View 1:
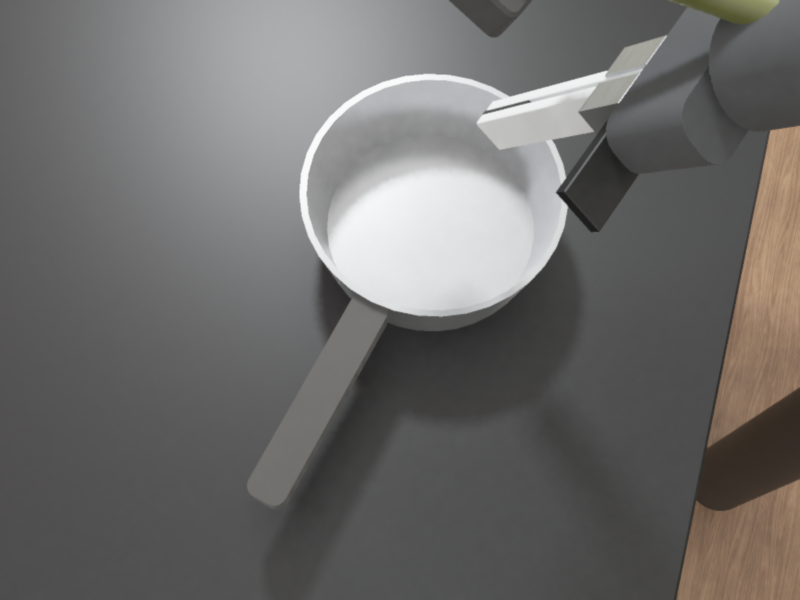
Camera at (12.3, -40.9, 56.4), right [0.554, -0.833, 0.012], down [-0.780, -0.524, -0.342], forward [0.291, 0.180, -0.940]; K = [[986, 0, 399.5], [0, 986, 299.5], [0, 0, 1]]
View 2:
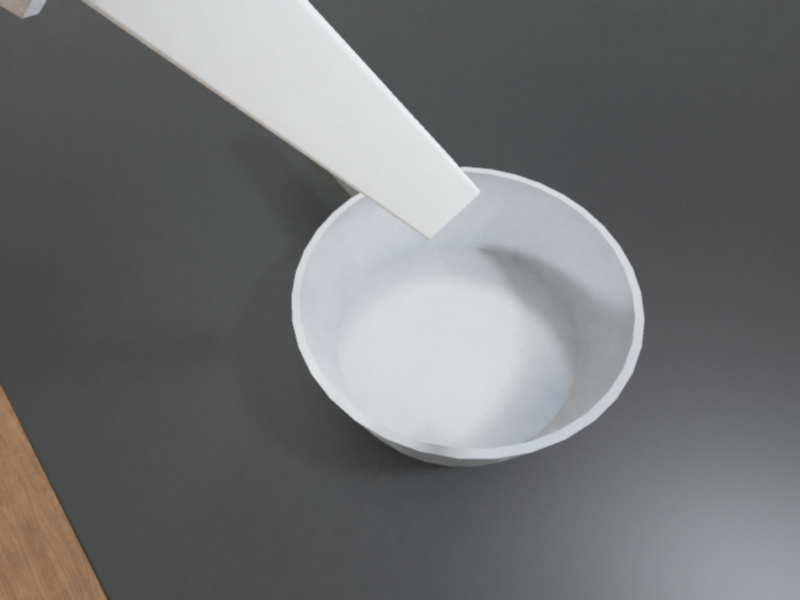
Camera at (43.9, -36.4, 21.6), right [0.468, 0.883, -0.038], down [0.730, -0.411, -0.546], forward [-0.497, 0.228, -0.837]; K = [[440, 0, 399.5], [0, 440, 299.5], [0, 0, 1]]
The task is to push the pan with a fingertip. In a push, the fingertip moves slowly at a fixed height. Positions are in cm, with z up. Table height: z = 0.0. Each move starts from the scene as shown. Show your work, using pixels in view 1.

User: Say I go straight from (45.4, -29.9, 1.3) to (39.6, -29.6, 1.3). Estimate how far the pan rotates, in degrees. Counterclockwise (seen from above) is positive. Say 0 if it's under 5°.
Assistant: Center of mass: (425, 225)
Path: (532, 102) to (479, 165)
Looking along the push, its line passes 0.1 cm left of the center of mass.
That leaves almost no lever to turn it.
Answer: 0

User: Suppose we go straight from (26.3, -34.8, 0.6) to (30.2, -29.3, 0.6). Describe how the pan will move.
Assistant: Center of mass: (425, 225)
Path: (433, 384) to (392, 284)
Looking along the push, its line passes 3.0 cm left of the center of mass.
Pushing on the left turns it clockwise.
Answer: It slides, and turns clockwise by about 15° (seen from above).

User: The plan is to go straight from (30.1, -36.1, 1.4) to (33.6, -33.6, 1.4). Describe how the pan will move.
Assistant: Center of mass: (425, 225)
Path: (488, 341) to (484, 273)
Looking along the push, its line passes 3.4 cm right of the center of mass.
Pushing on the right turns it counterclockwise.
Answer: It slides, and turns counterclockwise by about 15° (seen from above).

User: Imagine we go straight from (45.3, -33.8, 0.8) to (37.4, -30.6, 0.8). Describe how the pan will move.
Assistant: Center of mass: (425, 225)
Path: (582, 136) to (474, 203)
Looking along the push, its line passes 0.1 cm left of the center of mass.
That leaves almost no lever to turn it.
Answer: It slides along with almost no turn.

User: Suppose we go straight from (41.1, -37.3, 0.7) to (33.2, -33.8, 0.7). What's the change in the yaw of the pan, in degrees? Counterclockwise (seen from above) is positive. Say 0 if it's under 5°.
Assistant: Center of mass: (425, 225)
Path: (597, 215) to (482, 284)
Looking along the push, its line passes 4.6 cm left of the center of mass.
Pushing on the left turns it clockwise.
Answer: -25
